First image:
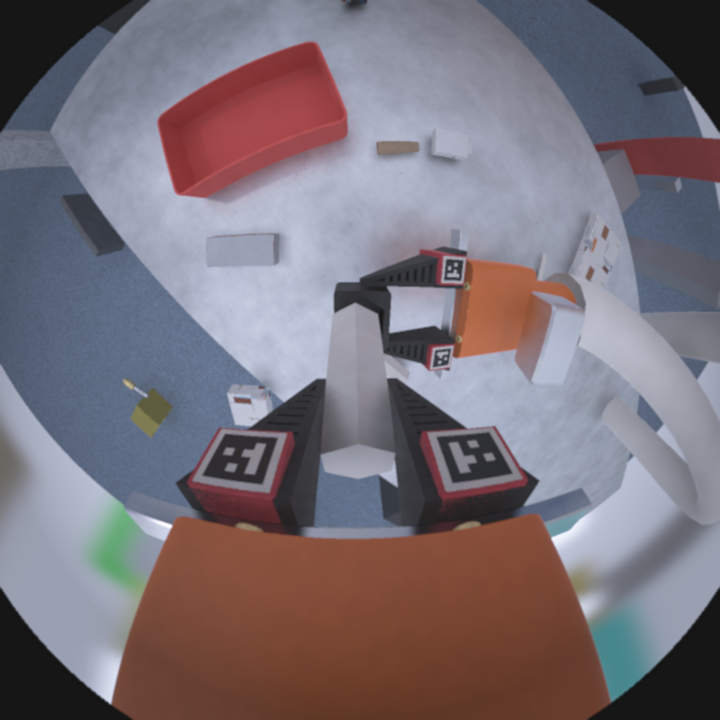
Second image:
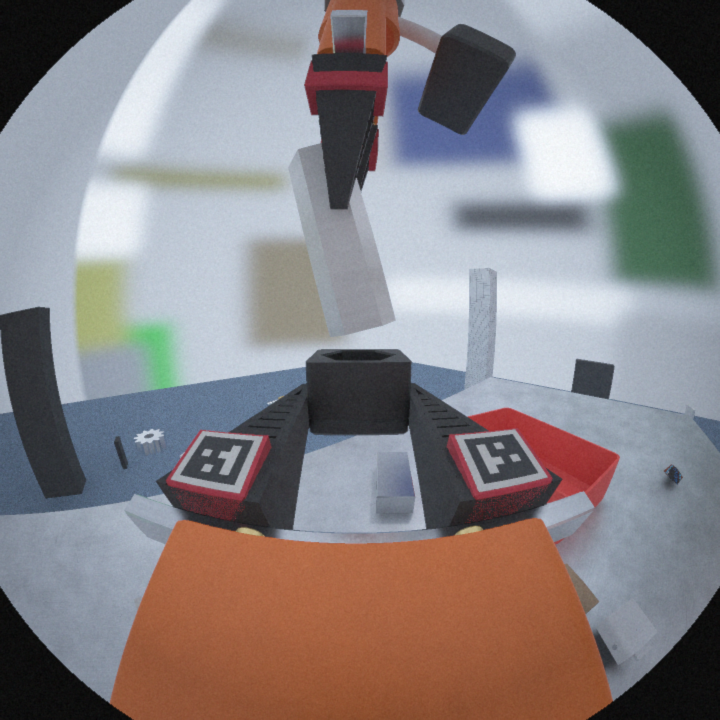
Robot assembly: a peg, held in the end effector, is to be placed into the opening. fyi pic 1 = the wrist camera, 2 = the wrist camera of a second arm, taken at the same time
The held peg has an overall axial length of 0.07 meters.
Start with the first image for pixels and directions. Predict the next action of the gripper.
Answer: Tilt the peg's back end 14° towards the camera, pivoting on its tip. Shift the peg 0.4 cm right and 0.2 cm away from the camera. Then slide it straight in.
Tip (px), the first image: (355, 324)
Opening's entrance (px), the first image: (362, 321)
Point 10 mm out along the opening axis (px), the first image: (362, 328)
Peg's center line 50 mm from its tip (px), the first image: (357, 410)
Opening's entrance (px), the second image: (358, 354)
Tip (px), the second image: (363, 328)
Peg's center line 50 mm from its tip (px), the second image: (329, 199)
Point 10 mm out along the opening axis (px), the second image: (358, 325)
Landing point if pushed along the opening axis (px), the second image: (363, 352)
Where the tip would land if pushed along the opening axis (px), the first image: (354, 318)
